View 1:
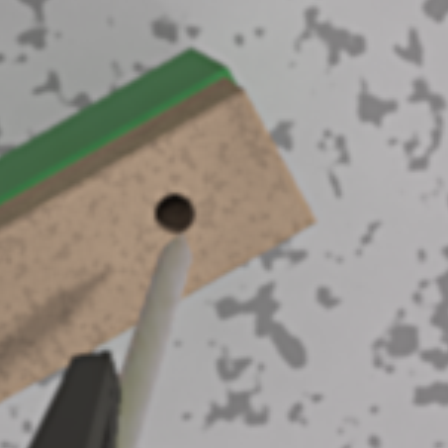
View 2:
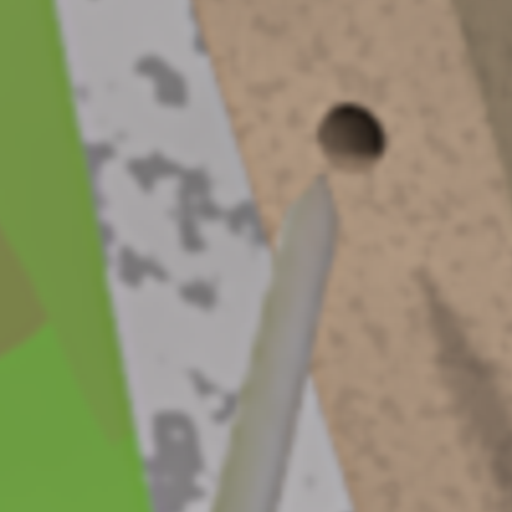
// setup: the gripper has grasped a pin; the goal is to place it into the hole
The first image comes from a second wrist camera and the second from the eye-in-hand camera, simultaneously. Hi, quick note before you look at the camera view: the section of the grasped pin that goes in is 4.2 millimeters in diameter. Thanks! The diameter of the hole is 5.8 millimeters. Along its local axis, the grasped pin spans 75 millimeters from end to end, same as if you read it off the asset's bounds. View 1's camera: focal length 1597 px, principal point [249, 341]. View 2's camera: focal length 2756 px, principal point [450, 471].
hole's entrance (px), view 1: [174, 213]
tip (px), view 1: [182, 236]
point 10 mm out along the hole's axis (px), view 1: [179, 224]
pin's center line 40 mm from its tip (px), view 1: [135, 387]
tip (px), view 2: [322, 176]
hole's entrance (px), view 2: [351, 138]
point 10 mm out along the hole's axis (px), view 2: [305, 173]
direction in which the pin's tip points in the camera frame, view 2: [0.09, -0.61, 0.79]
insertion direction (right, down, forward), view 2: [0.32, -0.37, 0.87]
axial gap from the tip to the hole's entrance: 10 mm
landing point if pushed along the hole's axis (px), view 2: [370, 140]
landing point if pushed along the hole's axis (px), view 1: [177, 224]

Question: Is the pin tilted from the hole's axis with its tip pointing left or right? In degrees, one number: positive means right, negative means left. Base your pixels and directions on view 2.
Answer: -13

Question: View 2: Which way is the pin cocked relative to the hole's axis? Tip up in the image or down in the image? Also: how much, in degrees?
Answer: up, 14°

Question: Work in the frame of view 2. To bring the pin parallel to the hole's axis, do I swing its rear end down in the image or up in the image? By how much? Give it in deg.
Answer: up, 14°
